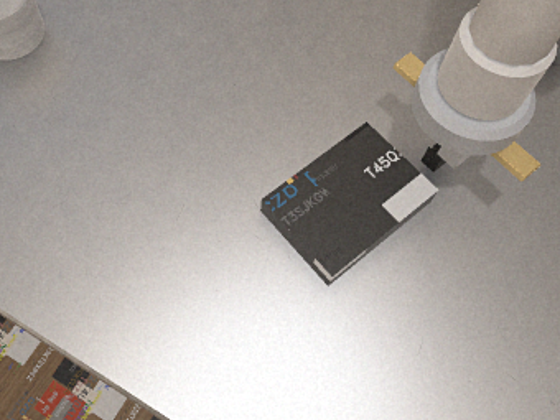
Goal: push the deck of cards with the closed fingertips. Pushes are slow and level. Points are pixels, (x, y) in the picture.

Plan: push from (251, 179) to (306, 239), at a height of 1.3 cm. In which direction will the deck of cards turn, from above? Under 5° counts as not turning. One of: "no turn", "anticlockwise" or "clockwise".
anticlockwise
